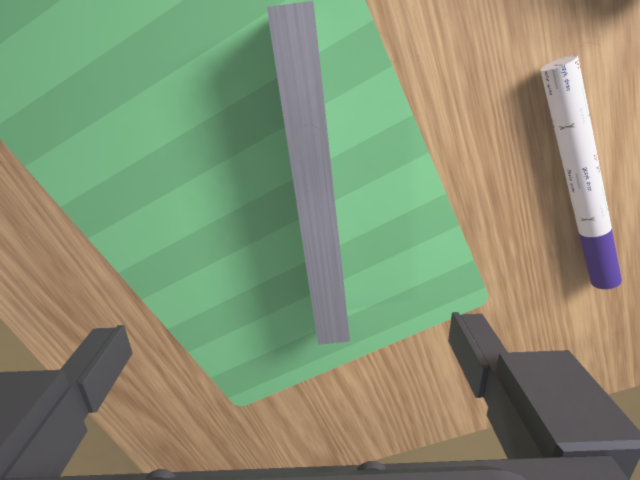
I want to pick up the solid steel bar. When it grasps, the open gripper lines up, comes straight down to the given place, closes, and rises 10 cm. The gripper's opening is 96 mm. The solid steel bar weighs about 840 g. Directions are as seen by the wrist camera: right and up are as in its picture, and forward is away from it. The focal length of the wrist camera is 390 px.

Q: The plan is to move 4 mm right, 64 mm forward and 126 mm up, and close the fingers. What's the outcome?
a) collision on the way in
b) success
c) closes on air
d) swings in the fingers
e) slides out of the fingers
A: d

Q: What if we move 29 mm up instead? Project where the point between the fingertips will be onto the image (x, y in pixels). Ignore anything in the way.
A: (289, 234)

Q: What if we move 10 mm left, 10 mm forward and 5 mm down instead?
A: (260, 340)

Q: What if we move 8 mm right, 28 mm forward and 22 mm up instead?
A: (315, 254)

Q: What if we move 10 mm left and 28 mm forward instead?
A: (267, 314)

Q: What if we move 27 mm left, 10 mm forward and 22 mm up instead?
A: (207, 257)

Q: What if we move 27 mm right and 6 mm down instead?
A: (380, 352)

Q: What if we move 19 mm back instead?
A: (283, 350)

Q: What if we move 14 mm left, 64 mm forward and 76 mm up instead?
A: (270, 136)
